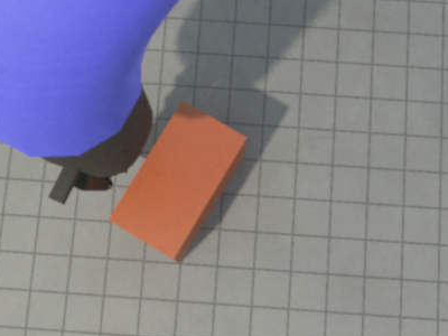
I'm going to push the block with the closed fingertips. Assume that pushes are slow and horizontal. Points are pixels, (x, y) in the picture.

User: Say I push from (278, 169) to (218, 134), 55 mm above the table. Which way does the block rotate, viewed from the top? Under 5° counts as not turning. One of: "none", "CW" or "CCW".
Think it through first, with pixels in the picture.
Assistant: In the picture, it goes mostly left.
The center of mass is at (181, 185). Projected to the push's height, it's at (178, 179).
The push's line passes above the center of mass.
Pushing left, above the center of mass, turns it counterclockwise.
Answer: CCW
